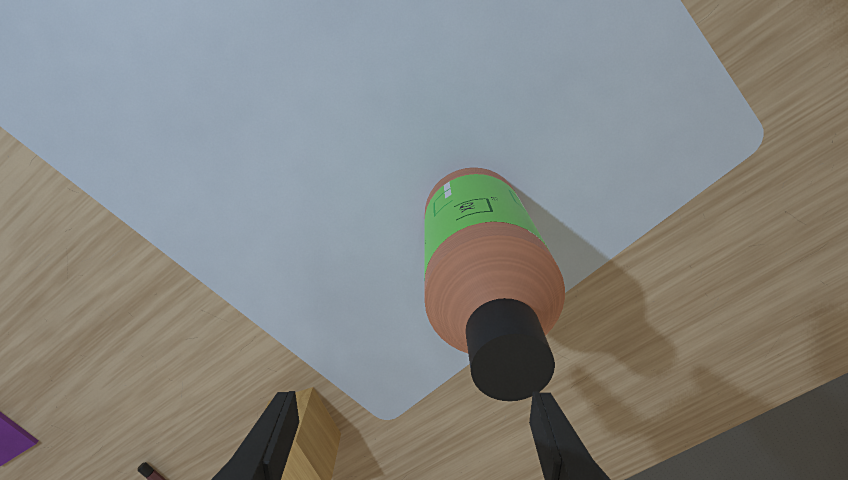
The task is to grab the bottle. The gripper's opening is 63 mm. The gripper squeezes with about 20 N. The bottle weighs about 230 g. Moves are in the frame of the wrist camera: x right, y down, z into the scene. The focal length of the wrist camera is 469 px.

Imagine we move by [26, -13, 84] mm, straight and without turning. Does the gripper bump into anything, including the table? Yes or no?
Yes

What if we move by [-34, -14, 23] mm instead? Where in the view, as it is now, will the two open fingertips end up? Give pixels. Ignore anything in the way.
[209, 338] and [406, 338]

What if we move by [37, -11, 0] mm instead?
[432, 366] and [665, 367]

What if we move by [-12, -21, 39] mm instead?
[293, 306] and [471, 306]
